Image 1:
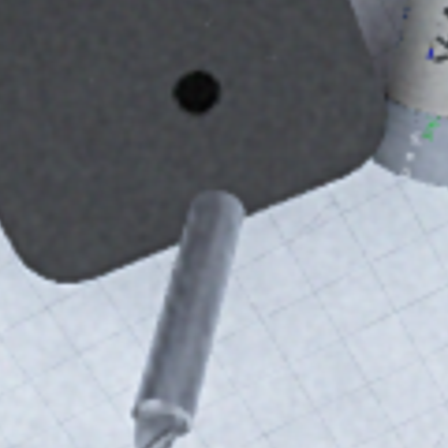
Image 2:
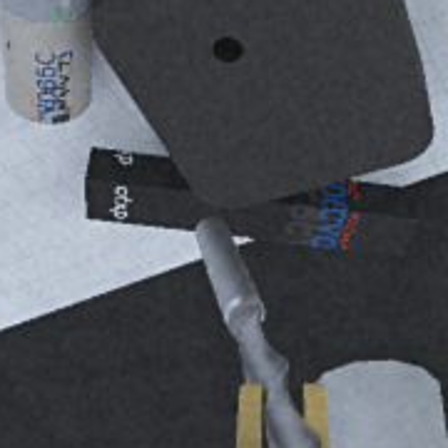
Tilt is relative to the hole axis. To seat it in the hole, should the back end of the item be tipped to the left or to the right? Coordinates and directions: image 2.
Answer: left

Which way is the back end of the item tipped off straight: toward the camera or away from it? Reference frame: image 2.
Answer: The back end is tipped toward the camera.

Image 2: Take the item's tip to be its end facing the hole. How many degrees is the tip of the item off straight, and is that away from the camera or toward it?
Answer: 25°, away from the camera

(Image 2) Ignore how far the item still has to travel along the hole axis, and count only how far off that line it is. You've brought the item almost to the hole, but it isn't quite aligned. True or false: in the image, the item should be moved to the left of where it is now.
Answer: False

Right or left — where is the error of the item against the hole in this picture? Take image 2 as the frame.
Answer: Left
